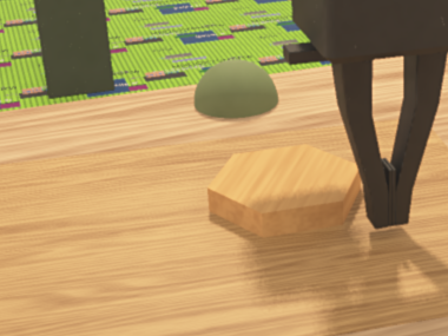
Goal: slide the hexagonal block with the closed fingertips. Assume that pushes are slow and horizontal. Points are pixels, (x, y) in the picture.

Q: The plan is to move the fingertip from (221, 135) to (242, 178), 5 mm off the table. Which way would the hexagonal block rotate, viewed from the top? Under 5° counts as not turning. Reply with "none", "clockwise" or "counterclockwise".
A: counterclockwise
